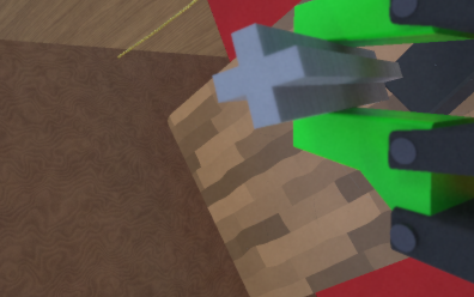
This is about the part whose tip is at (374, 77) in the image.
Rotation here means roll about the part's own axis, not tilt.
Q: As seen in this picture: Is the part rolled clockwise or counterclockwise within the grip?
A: Counterclockwise
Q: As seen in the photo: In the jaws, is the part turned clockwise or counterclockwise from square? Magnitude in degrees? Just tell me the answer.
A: 17° counterclockwise
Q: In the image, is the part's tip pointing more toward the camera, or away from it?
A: Away
